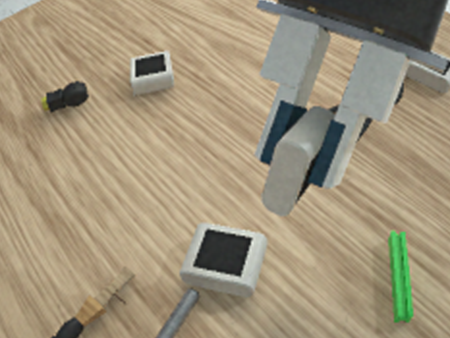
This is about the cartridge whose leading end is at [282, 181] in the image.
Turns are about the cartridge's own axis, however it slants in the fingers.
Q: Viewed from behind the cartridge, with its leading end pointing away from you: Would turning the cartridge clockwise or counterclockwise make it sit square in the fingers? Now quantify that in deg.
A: clockwise, 6°
